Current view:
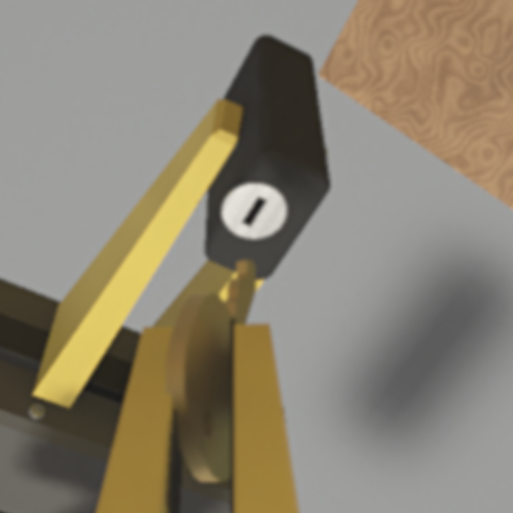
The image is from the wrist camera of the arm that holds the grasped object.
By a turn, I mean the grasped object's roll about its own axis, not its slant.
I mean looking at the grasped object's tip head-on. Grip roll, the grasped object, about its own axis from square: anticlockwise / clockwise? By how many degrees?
clockwise, 13°
